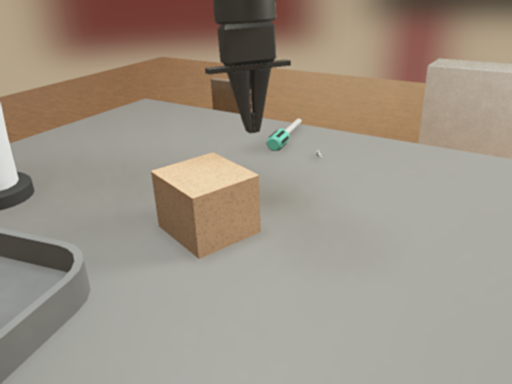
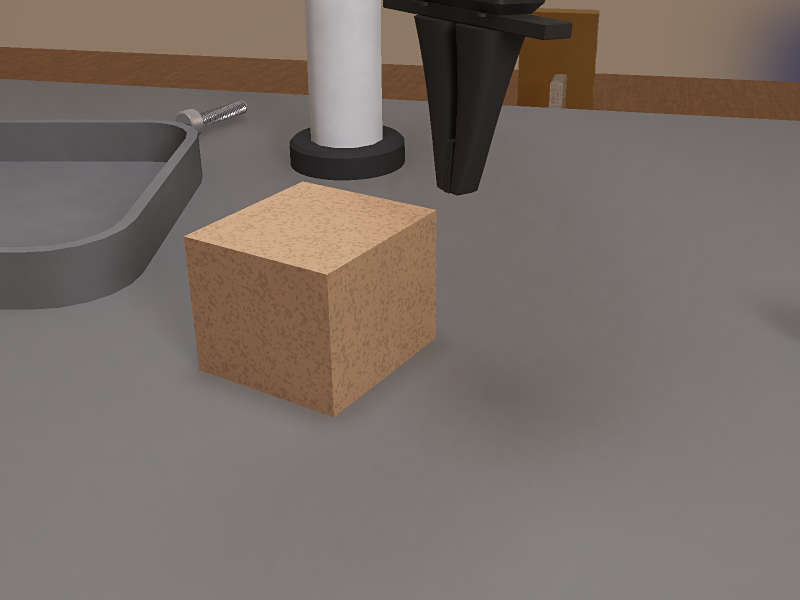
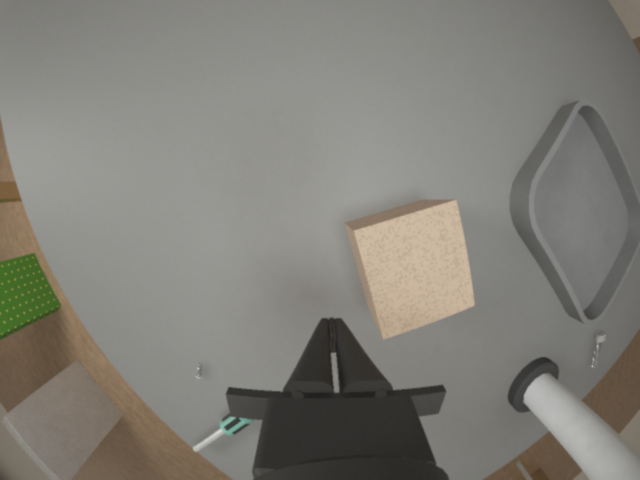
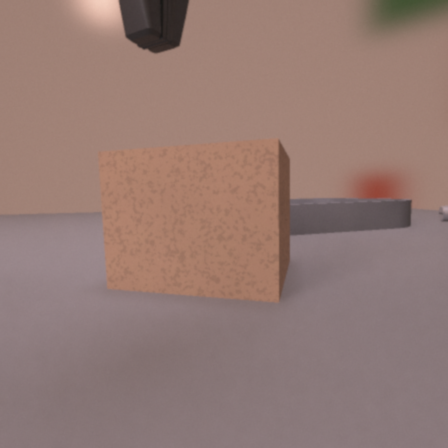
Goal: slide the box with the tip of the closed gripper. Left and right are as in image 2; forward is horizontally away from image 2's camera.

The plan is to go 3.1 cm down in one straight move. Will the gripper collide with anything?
No.
